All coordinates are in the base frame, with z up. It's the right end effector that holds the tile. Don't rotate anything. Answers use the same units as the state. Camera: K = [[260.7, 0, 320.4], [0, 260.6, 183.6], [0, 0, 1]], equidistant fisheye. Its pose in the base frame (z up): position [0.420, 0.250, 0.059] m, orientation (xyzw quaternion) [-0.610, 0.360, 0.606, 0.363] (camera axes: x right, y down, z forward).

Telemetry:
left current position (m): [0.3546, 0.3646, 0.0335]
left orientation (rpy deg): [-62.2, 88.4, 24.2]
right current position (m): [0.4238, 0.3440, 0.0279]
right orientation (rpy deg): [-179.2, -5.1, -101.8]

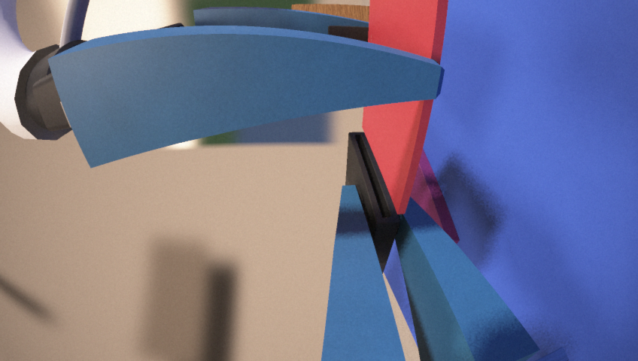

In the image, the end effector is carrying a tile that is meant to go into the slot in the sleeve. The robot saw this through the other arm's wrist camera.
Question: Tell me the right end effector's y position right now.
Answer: 0.3440
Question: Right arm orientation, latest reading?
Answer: [-179.2, -5.1, -101.8]
